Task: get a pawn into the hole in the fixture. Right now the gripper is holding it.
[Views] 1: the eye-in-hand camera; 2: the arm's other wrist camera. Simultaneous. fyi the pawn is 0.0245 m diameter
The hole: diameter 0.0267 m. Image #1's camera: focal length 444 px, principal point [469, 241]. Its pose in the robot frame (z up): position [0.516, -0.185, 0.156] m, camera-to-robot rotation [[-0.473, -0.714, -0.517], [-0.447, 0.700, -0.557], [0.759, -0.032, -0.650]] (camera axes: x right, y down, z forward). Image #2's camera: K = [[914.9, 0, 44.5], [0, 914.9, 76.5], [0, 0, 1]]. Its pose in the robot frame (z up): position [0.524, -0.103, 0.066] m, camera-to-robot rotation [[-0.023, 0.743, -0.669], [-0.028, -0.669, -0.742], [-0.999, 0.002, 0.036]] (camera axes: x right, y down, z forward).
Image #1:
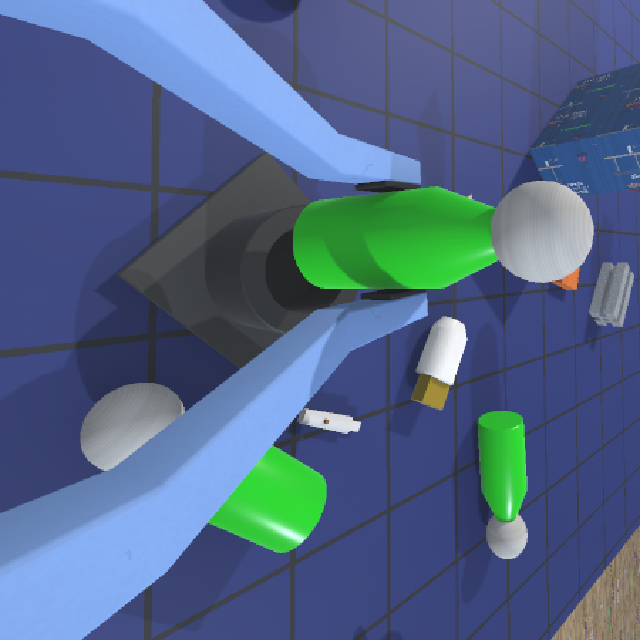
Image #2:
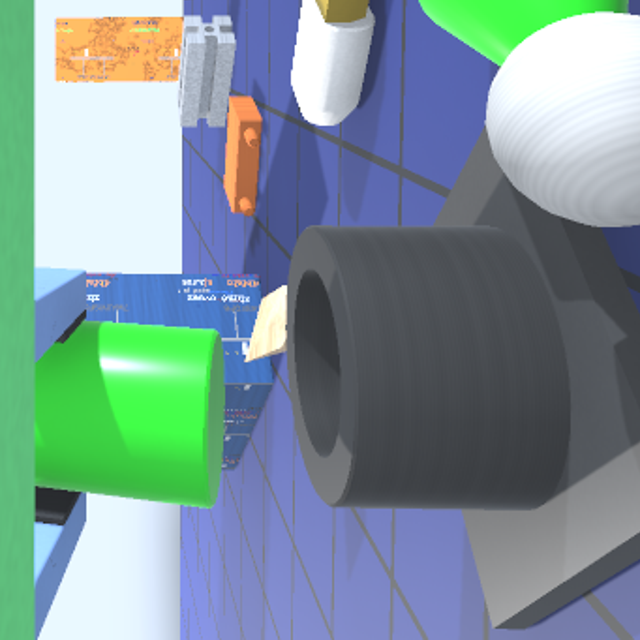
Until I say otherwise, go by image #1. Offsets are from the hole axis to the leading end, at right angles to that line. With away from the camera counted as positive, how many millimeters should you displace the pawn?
3.1 mm
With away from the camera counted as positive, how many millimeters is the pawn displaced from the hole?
-3.1 mm
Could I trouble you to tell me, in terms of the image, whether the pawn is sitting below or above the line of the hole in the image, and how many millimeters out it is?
Above, 7.4 mm
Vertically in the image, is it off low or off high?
High
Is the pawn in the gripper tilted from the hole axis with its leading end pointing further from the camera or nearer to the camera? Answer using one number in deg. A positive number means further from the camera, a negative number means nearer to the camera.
-15
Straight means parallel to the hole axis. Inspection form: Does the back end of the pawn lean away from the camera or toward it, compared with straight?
The back end leans 15° away from the camera.
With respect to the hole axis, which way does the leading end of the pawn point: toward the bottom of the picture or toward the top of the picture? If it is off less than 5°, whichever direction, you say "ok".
ok
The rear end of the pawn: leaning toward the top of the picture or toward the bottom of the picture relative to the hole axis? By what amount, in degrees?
1° up
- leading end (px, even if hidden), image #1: [326, 244]
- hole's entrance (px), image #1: [308, 269]
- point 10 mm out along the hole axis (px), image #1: [327, 270]
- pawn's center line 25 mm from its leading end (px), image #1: [401, 239]
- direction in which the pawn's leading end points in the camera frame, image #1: [-0.90, 0.05, 0.44]
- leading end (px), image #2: [216, 416]
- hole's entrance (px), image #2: [315, 360]
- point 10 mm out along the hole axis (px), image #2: [247, 359]
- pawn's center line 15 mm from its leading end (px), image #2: [115, 406]
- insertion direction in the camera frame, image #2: [1.00, 0.00, -0.04]
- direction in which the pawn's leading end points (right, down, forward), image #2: [0.96, -0.01, -0.29]
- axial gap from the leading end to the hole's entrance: 14.9 mm
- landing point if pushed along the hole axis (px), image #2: [320, 418]
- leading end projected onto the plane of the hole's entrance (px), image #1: [298, 245]
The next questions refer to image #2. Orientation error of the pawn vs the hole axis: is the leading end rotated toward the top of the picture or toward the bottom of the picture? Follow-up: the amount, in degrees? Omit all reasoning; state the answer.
4° down
